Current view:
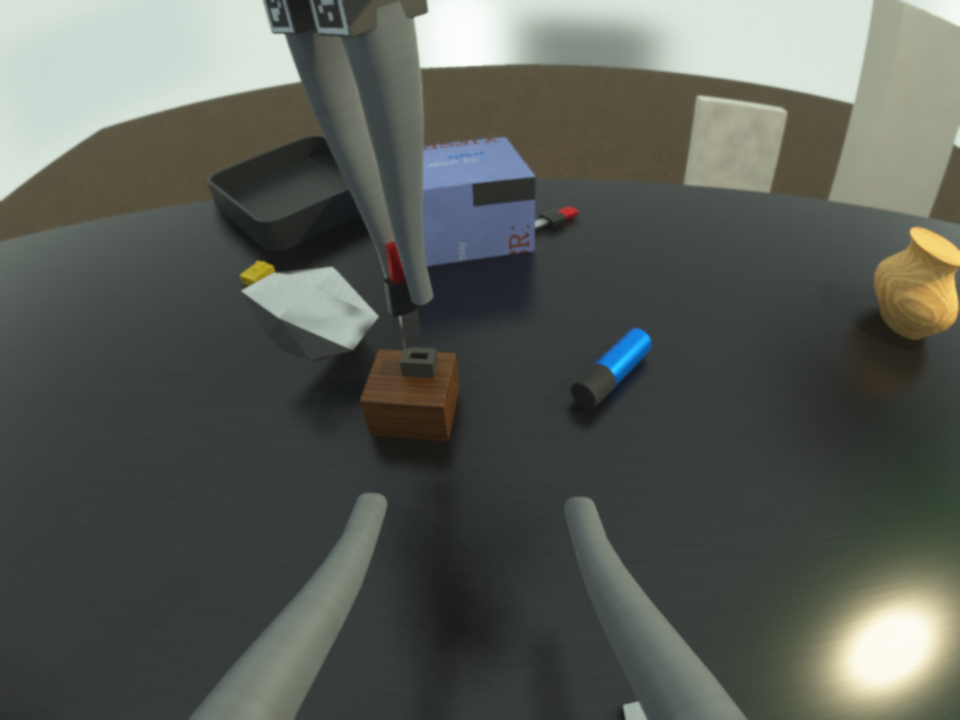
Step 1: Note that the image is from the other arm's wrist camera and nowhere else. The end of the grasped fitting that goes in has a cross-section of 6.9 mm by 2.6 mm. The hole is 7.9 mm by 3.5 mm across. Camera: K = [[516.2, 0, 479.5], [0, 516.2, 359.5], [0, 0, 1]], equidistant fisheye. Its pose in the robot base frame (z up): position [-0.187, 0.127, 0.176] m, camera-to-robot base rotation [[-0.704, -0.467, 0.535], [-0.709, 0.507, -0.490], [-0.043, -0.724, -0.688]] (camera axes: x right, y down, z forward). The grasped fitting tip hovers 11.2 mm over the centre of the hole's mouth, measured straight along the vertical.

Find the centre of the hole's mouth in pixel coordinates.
(418, 355)
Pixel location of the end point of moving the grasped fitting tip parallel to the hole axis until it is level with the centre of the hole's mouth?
(416, 365)
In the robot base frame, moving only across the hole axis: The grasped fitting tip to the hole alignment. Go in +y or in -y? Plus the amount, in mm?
4.2 mm -y
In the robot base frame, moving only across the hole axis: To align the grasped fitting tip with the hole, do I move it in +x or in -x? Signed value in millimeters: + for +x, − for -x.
4.0
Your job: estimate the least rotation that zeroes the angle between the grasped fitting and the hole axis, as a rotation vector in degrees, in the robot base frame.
[-4, -4, 0]
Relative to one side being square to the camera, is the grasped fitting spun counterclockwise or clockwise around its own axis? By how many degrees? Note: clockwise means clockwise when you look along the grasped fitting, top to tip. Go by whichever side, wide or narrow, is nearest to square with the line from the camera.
22° counterclockwise
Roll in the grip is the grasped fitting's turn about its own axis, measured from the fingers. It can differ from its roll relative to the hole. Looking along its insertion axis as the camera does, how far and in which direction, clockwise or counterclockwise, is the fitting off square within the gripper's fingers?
It's 11° clockwise off square in the fingers.
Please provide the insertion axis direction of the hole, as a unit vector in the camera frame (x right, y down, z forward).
[0.04, 0.72, 0.69]
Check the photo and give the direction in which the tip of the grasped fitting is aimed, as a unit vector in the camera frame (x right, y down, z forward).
[0.04, 0.79, 0.62]
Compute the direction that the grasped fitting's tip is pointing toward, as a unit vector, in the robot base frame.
[-0.06, 0.07, -1.00]
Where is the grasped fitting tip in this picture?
(412, 344)
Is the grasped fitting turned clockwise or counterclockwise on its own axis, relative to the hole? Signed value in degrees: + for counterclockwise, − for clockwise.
39
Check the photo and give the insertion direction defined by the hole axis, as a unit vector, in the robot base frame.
[0.00, 0.00, -1.00]
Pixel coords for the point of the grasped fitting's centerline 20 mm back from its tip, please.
(406, 301)
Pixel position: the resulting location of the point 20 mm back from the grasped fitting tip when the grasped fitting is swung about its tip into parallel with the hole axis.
(405, 304)
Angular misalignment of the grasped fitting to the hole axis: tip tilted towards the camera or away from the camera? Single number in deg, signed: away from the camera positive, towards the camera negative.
-5
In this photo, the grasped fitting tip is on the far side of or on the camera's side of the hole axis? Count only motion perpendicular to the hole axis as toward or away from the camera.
Camera's side
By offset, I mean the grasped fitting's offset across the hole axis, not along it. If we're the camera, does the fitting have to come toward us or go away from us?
away from us
